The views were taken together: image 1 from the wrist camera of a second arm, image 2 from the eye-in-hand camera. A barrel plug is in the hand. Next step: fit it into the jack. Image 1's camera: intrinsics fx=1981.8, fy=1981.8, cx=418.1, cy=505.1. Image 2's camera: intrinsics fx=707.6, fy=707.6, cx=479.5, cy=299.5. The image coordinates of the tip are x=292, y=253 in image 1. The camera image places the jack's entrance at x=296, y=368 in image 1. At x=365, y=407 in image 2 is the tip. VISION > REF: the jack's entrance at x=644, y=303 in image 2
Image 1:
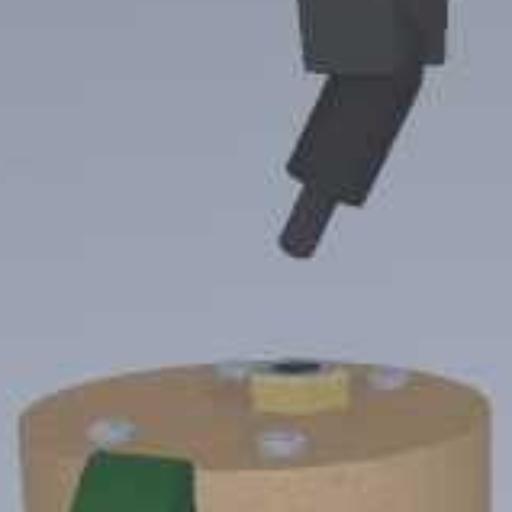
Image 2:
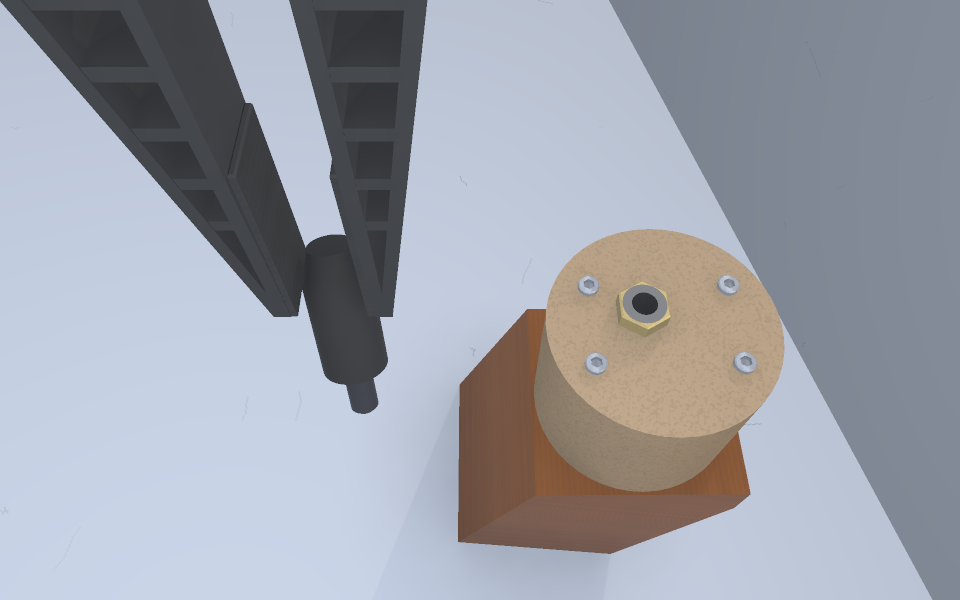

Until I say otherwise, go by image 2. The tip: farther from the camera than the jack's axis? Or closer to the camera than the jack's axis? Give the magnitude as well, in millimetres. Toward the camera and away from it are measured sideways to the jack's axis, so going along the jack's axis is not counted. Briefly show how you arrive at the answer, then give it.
Image 2: tip at x=365, y=407, jack at x=644, y=303
Image 1: tip at x=292, y=253, jack at x=296, y=368
Let g be the gap along the axis, d the offset away from image 2's camera, and s the offset to the right in image 2
s ≈ -56.9 mm
In image 2 it looks -39.2 mm out along the axis: 0.54 g + 0.8 d + 0.27 s = -39.2
In image 1 it looks 16.7 mm out along the axis: 0.98 g - 0.1 d - 0.18 s = 16.7
Solving: g = 3.3 mm, d = -32.0 mm
Final answer: closer, 32.0 mm
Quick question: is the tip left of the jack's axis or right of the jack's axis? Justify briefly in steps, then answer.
Tip at x=365, y=407, jack at x=644, y=303
Gap along the axis ≈ 3.0 mm
Pushed straight in, it lands at x=367, y=413
Its miss has a component of 266.0 px left
Scale that way ≈ 4.68 px/mm
Offset = 266.0 / 4.68 = 56.8 mm
Final answer: left
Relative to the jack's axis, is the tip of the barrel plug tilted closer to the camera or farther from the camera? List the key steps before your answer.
Tip at x=365, y=407
30 mm back along its center line: x=336, y=279
If it were straight, that would be at x=340, y=338
The difference has a component of 68.1 px farther from the camera
At about 5.16 px/mm, that's 68.1 / 5.16 = 13.2 mm
Its back end leans asin(13.2 / 30) = 26° that way, so its tip points closer to the camera
Final answer: closer
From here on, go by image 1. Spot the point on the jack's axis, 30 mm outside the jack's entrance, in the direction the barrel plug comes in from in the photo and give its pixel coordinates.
x=287, y=102
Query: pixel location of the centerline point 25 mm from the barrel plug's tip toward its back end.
x=366, y=98
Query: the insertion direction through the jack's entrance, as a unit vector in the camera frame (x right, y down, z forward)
[0.01, 0.96, 0.28]
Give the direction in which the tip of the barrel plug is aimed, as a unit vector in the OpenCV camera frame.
[-0.44, 0.84, 0.32]
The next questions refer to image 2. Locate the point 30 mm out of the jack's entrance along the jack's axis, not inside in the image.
x=677, y=222
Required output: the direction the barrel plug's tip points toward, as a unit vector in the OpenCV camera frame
[0.09, 0.84, 0.53]
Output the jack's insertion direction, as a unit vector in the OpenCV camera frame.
[0.00, 0.51, 0.86]
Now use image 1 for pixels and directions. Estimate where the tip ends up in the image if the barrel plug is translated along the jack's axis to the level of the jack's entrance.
x=293, y=273
